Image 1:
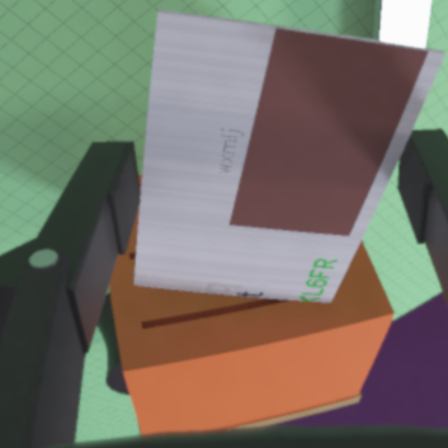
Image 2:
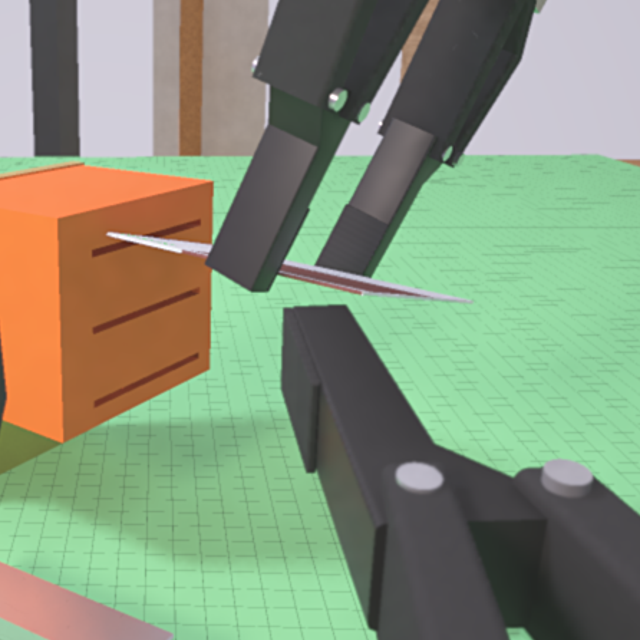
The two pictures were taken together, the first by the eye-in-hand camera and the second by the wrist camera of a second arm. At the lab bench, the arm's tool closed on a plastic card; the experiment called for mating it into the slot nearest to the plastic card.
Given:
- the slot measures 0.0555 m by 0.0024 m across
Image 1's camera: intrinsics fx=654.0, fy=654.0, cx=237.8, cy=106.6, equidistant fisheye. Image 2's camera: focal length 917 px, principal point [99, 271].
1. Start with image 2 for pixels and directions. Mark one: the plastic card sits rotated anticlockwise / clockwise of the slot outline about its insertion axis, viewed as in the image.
clockwise
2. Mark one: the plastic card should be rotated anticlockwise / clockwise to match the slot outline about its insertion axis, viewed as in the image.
anticlockwise
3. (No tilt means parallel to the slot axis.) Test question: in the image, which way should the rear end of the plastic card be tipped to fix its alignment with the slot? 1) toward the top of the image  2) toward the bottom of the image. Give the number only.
1
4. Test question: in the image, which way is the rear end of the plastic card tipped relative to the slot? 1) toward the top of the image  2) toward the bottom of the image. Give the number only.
2
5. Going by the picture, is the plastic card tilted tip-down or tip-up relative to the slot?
tip-up
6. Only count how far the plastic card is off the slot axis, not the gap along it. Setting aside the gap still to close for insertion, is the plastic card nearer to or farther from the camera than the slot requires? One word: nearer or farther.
farther
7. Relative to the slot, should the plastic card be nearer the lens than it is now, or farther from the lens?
Nearer
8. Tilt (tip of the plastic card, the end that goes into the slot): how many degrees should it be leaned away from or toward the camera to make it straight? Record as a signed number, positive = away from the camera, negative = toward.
-7.5°
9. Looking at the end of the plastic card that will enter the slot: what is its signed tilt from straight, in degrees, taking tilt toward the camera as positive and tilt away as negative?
-7.5°
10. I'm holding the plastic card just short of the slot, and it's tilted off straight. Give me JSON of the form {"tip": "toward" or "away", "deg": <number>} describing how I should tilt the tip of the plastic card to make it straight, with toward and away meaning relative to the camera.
{"tip": "toward", "deg": 7.5}
